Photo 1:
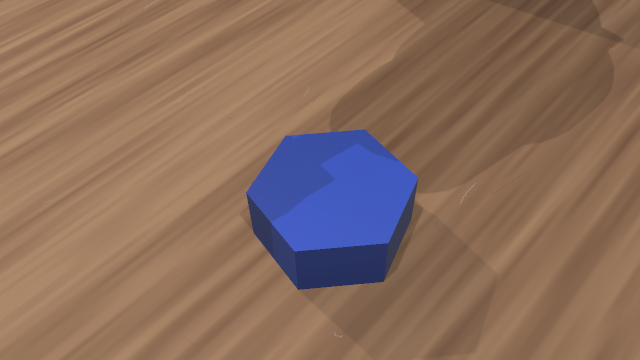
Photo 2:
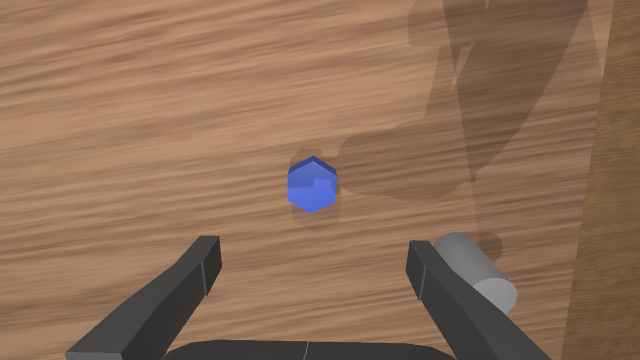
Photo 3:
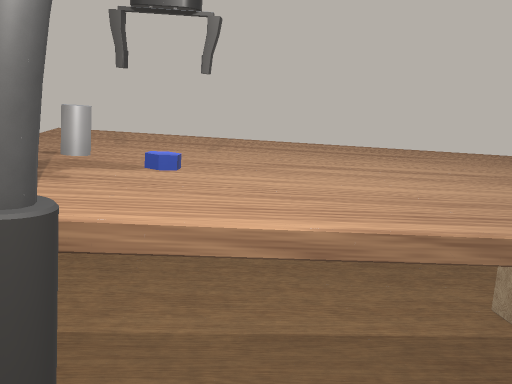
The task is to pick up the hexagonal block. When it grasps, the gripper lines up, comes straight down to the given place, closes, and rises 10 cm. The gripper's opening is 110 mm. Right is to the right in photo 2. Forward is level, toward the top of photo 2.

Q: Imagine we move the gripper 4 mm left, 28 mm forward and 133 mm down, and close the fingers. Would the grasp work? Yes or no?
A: No

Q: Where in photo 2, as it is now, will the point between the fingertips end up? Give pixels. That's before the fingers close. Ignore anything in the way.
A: (311, 152)

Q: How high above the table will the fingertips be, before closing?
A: 7 mm
